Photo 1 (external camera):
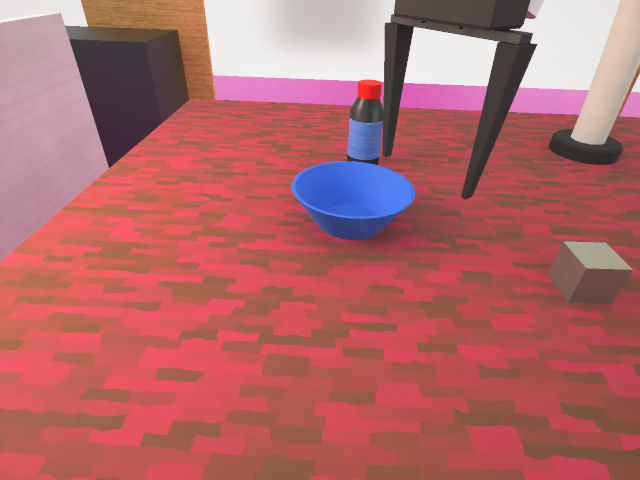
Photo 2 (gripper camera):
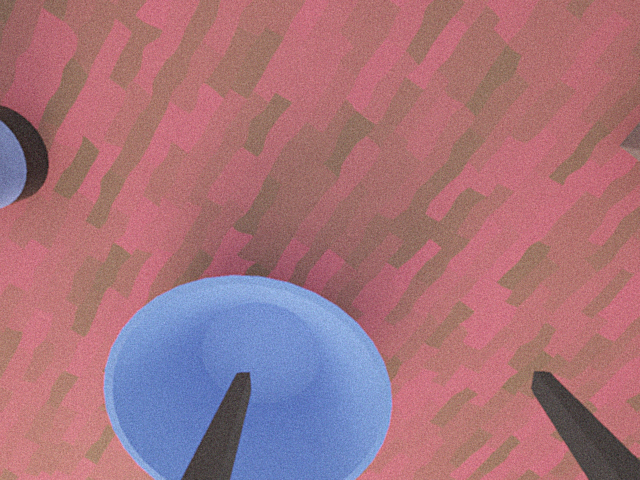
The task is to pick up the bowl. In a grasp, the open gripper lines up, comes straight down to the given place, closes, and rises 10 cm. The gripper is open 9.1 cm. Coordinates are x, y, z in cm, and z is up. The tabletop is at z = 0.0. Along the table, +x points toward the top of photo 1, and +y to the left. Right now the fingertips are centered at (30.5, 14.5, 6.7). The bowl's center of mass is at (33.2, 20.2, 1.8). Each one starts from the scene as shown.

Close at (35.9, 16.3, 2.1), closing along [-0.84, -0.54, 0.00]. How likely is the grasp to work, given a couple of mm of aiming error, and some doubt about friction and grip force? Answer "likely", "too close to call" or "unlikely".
unlikely

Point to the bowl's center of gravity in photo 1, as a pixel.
(351, 206)

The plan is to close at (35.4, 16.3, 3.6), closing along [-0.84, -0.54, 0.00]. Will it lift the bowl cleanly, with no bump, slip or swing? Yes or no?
No
